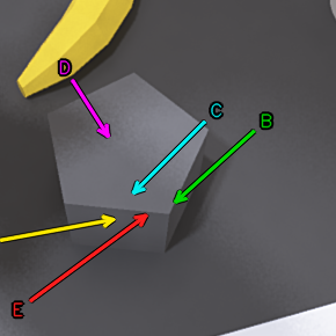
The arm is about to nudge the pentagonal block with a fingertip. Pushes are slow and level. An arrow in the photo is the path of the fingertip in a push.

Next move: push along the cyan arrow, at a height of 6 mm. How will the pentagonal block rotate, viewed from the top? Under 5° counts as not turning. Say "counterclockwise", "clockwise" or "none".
clockwise
